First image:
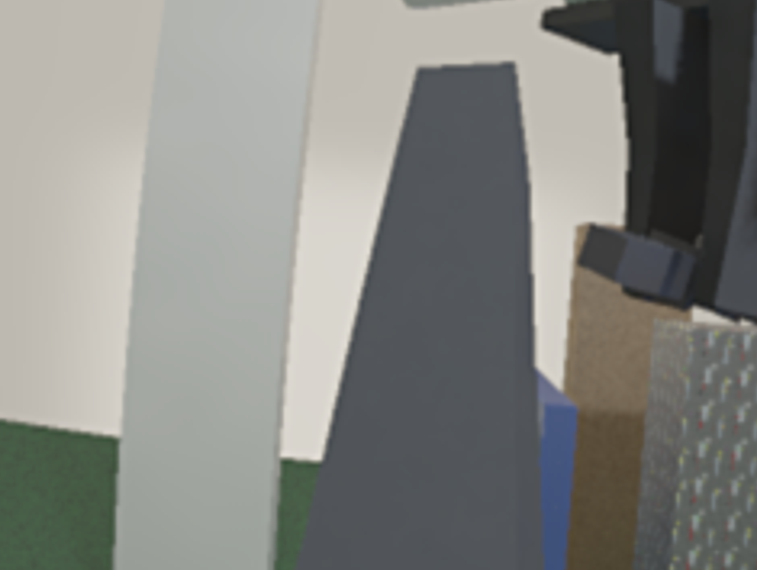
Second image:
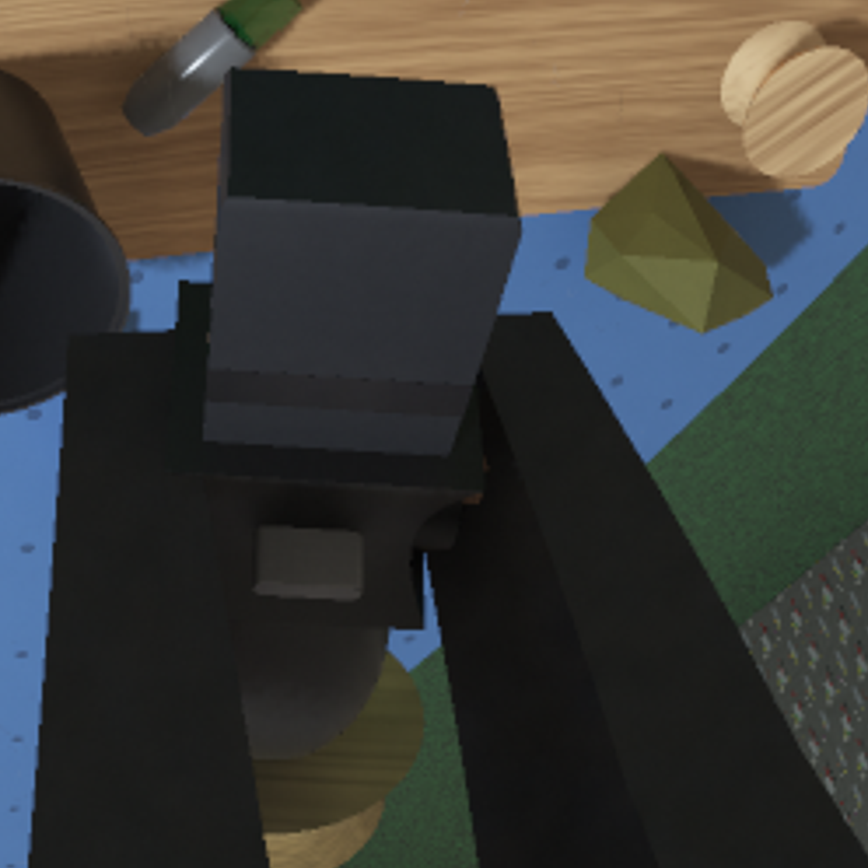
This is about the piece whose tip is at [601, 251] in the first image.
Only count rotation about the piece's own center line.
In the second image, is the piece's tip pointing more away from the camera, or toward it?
toward

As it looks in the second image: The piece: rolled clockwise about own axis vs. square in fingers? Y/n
yes

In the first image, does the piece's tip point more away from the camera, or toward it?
toward
